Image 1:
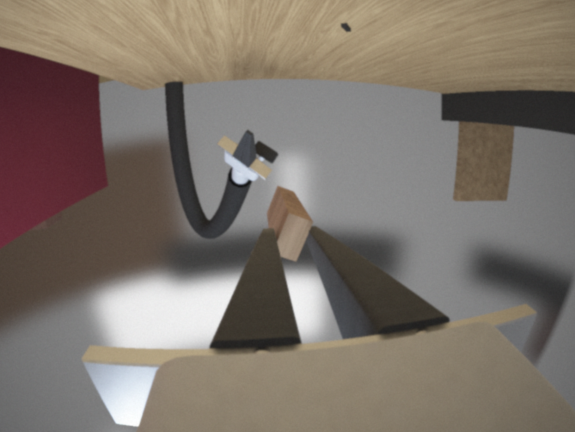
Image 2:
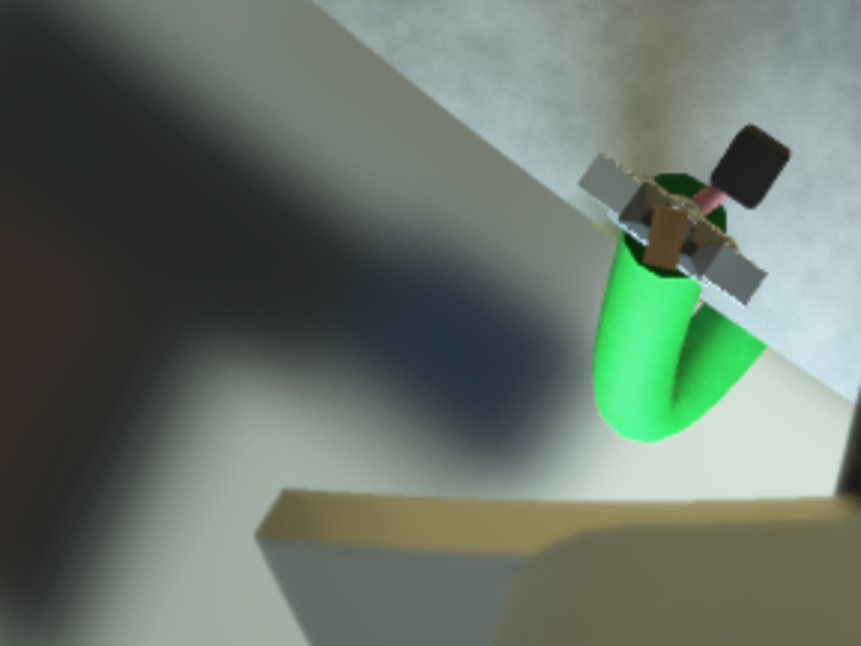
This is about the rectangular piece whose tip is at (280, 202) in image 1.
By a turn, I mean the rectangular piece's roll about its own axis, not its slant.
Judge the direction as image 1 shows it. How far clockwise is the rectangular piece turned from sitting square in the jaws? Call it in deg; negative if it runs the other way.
23
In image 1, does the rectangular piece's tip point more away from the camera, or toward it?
away
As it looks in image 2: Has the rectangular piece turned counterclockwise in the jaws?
yes
